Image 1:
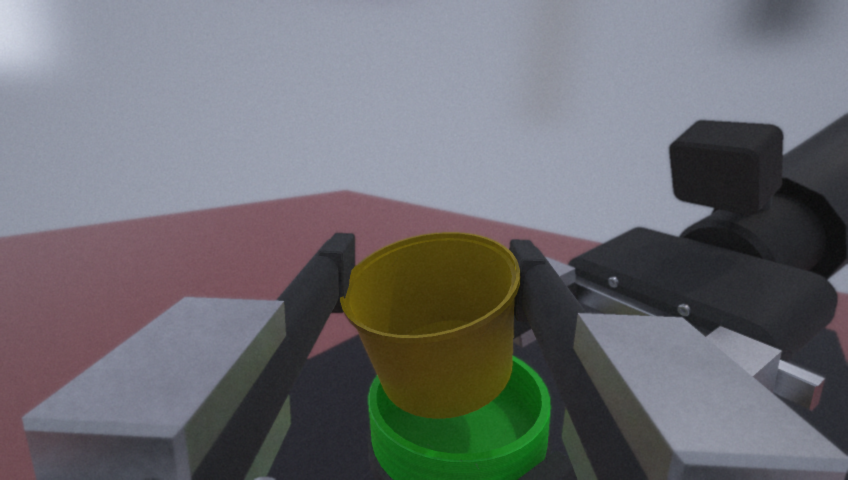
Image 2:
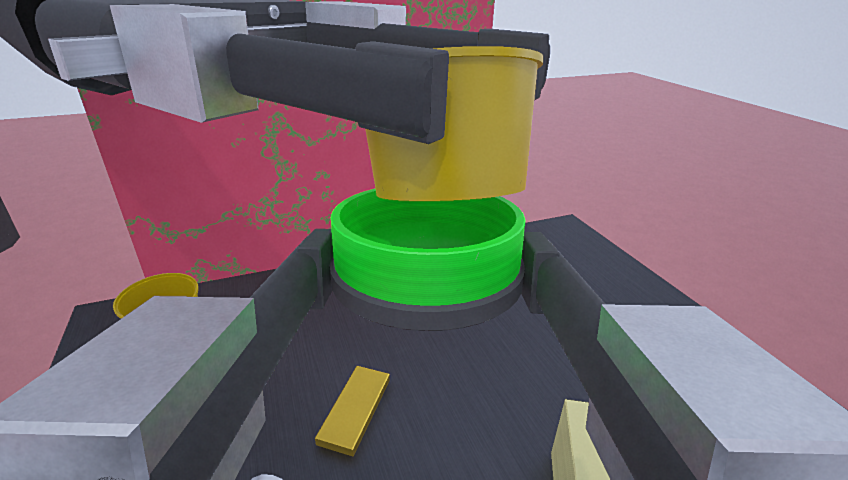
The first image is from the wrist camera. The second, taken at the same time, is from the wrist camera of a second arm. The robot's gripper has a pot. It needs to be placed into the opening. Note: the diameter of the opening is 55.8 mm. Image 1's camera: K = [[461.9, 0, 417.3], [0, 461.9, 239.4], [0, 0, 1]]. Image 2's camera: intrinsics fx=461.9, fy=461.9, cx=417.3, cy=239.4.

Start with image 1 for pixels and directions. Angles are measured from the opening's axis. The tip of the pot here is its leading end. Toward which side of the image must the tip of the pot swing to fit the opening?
Left

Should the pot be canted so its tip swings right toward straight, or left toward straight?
Left

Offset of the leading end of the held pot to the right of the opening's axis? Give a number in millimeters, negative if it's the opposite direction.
-4.2

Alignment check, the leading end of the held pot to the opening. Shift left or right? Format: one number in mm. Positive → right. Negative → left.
4.2

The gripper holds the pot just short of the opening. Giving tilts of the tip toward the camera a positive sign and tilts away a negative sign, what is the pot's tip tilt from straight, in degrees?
-10°

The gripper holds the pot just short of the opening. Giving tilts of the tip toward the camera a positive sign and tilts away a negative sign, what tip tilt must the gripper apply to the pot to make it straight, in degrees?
+10°

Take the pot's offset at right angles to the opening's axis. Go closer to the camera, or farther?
Closer.

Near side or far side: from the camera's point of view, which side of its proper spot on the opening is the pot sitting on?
Far side

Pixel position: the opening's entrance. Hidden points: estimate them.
[457, 390]

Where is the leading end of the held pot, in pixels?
[445, 363]

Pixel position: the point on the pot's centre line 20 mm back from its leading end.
[436, 319]

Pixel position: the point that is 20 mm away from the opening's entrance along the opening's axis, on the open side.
[457, 340]

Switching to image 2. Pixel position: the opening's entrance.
[427, 211]

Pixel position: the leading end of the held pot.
[450, 190]

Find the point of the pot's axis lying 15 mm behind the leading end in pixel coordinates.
[448, 141]

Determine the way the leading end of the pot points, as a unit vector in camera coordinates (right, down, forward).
[0.05, 0.98, 0.21]

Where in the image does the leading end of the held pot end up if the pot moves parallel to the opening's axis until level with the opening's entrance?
[449, 211]

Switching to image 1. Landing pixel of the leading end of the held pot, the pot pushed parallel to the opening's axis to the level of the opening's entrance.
[445, 380]

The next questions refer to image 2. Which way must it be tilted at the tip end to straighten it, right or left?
left

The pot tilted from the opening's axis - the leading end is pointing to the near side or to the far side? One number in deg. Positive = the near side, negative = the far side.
12

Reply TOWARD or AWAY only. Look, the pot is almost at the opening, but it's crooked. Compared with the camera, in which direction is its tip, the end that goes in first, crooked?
TOWARD
